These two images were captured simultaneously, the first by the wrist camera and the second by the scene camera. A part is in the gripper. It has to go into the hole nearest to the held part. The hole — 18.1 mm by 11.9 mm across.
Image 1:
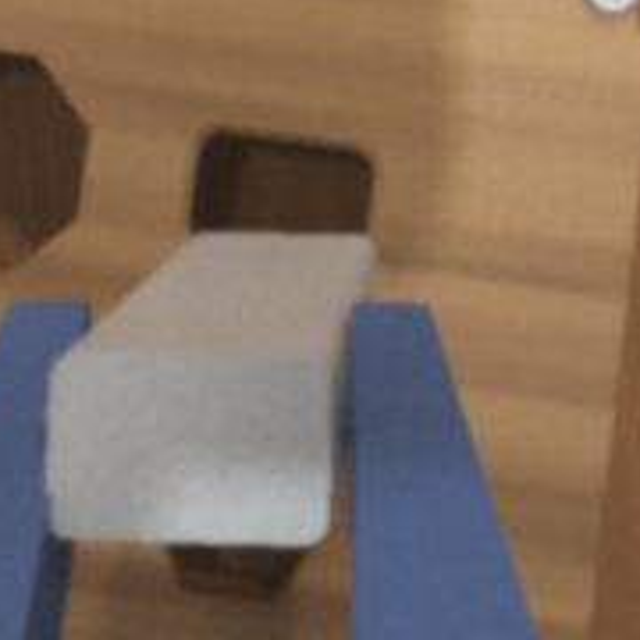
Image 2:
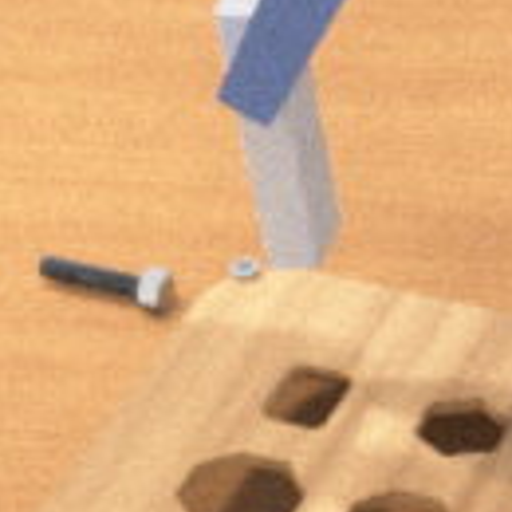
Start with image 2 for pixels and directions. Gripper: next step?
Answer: Tilt the part's rear end 7 degrees right, pivoting on its tip. Turn it 7 degrees clockwise, as seen from its rear end. Move the part 1.4 mm toward the camera. Then guide it straight in.
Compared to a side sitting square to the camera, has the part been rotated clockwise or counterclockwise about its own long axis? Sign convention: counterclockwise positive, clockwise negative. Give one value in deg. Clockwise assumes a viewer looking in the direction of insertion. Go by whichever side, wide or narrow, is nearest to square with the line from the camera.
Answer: -22
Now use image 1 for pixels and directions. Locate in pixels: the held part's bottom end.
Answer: (280, 295)
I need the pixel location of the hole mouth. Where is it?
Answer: (280, 203)
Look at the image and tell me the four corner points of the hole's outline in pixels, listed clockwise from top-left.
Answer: (200, 130), (377, 155), (361, 277), (183, 251)
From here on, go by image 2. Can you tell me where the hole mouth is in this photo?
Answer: (309, 392)
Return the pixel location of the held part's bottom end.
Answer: (305, 242)
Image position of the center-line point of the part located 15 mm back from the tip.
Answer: (290, 172)
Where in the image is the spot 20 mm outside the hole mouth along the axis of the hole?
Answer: (304, 303)
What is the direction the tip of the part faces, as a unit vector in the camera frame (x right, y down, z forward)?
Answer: [0.12, 0.71, 0.70]
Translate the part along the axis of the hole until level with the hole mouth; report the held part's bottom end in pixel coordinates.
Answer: (313, 388)
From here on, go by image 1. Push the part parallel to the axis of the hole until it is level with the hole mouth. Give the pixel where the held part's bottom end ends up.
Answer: (296, 206)
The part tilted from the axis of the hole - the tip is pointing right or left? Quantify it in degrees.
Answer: right, 3 degrees
